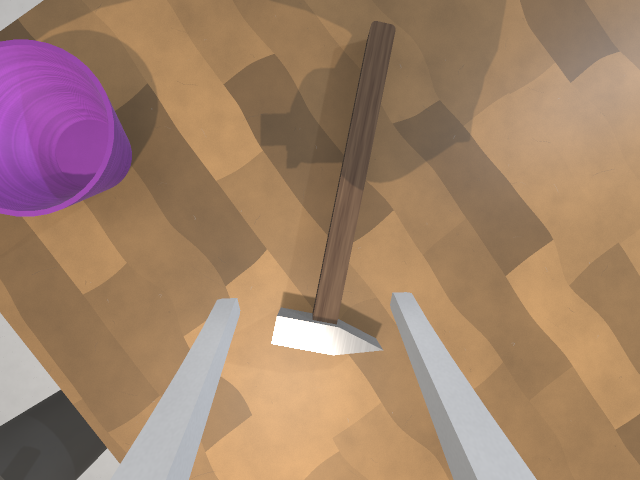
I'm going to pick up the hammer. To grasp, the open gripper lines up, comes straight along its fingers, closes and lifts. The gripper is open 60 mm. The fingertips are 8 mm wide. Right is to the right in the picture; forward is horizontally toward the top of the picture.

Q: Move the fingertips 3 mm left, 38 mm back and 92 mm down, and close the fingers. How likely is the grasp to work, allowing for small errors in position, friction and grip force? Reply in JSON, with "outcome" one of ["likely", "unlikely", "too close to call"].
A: {"outcome": "unlikely"}

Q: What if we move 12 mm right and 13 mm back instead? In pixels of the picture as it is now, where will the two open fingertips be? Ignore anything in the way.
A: (270, 337) and (422, 331)

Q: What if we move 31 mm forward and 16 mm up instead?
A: (222, 222) and (407, 217)

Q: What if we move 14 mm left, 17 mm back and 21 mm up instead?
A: (170, 379) and (367, 370)

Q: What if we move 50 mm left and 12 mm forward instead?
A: (107, 273) and (264, 268)

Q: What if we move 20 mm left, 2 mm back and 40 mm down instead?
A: (225, 287) and (333, 283)

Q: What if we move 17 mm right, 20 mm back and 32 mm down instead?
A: (290, 324) and (402, 320)

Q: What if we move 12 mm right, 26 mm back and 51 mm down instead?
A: (284, 322) and (382, 318)
